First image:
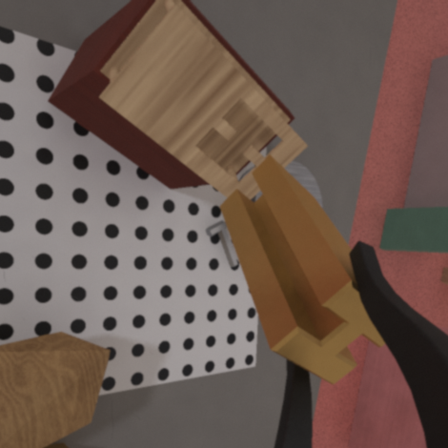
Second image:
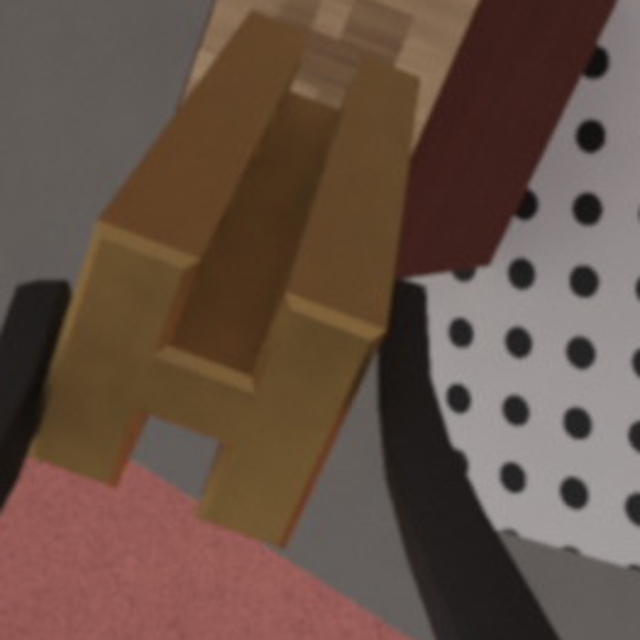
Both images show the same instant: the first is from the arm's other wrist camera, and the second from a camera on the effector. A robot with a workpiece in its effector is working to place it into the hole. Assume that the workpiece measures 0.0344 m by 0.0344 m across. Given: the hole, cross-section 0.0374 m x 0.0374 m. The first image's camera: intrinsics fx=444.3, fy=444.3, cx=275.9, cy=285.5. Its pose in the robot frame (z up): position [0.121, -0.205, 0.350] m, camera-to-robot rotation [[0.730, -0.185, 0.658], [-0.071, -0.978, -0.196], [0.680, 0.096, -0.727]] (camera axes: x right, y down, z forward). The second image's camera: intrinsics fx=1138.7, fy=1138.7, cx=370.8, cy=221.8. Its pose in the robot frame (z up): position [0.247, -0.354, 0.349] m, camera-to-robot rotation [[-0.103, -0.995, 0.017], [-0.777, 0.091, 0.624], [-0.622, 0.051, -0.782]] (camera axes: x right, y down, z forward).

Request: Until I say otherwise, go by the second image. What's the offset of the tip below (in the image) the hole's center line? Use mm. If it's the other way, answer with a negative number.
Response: -2
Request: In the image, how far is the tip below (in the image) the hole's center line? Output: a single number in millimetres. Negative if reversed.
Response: -2
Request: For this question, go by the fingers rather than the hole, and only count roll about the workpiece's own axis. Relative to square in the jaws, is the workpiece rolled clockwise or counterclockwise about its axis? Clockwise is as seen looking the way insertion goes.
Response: Clockwise
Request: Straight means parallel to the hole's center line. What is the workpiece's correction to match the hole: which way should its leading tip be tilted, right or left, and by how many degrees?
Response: Left, 5 degrees
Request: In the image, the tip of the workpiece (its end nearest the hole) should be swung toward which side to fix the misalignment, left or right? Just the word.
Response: left
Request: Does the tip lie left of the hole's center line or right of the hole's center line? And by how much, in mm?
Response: Right, 1 mm
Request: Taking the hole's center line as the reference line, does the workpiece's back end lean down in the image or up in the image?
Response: Down
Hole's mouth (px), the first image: (240, 143)
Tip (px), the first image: (267, 200)
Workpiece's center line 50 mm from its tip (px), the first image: (297, 256)
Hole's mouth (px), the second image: (315, 59)
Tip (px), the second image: (306, 121)
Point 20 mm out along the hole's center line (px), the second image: (311, 80)
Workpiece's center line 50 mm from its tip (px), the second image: (264, 226)
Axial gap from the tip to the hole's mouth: 59 mm
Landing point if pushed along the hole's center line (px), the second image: (319, 49)
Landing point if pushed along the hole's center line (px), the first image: (243, 146)
